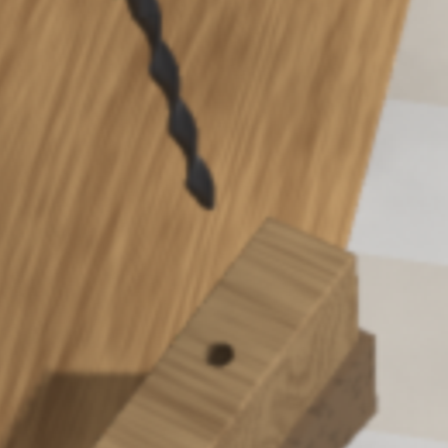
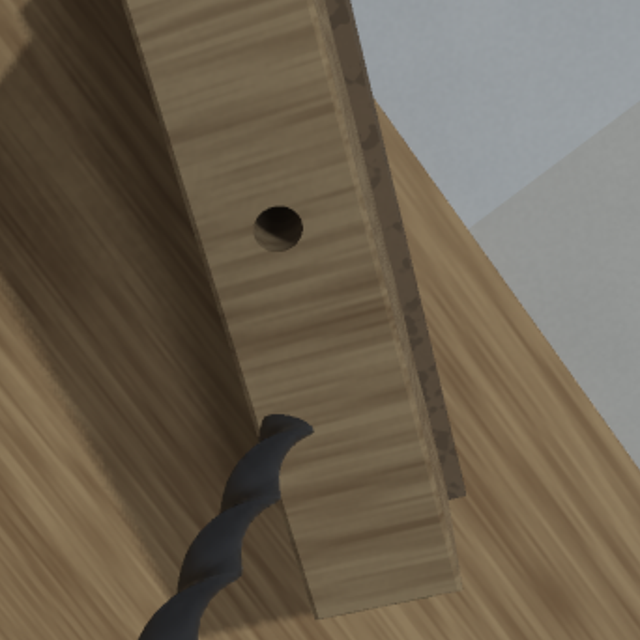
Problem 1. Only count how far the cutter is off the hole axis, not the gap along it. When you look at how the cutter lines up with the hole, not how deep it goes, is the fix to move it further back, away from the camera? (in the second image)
No

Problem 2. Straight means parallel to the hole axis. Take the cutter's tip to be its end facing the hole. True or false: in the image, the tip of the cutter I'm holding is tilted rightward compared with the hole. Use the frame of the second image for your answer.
True

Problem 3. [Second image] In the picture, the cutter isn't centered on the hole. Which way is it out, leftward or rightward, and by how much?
Rightward, 0.8 mm

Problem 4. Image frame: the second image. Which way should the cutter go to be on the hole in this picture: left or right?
left
